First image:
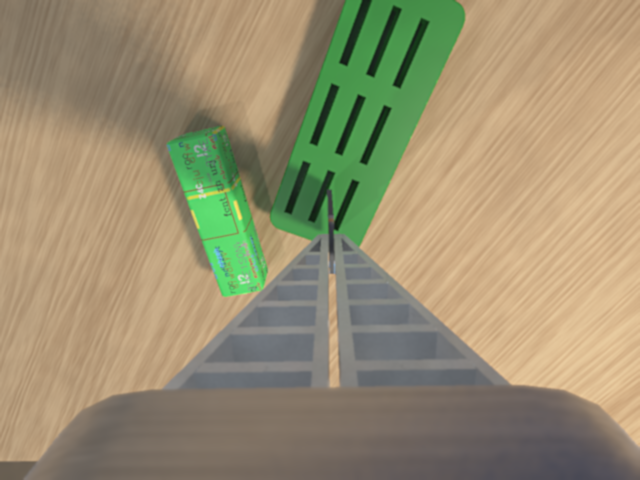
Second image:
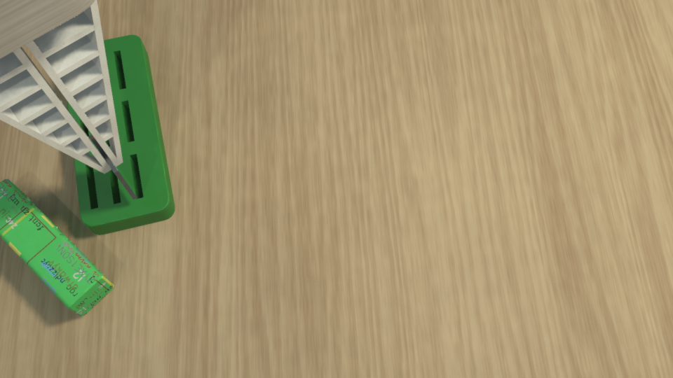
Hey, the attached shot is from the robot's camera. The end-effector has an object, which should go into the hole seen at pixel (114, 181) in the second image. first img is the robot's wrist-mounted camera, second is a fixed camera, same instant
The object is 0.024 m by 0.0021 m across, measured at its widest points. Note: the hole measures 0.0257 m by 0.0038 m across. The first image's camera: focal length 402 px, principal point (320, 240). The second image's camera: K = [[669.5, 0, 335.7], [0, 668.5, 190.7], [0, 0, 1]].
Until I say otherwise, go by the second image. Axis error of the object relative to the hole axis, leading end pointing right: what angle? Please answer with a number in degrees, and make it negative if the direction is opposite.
0
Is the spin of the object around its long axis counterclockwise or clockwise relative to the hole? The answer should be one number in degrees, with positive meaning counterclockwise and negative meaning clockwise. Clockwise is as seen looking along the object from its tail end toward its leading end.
23
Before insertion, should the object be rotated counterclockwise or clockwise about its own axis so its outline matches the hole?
clockwise
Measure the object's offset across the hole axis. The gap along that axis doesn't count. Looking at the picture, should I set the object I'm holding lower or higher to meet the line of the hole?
higher
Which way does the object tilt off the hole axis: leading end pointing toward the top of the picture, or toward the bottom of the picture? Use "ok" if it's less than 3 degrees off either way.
ok
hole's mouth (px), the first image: (321, 197)
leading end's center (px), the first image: (330, 215)
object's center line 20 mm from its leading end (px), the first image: (330, 233)
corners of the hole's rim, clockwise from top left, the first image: (327, 169), (335, 172), (315, 223), (307, 220)
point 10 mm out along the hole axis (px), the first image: (321, 204)
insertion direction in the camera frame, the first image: [0.01, -0.42, 0.91]
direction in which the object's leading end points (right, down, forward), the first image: [0.01, -0.40, 0.92]
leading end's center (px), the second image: (123, 181)
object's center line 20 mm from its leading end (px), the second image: (111, 164)
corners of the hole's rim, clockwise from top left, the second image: (107, 160), (114, 158), (121, 202), (113, 204)
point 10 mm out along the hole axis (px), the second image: (108, 173)
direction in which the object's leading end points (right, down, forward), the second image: [0.00, 0.40, 0.92]
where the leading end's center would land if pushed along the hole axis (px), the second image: (126, 186)
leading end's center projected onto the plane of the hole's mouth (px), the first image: (329, 210)
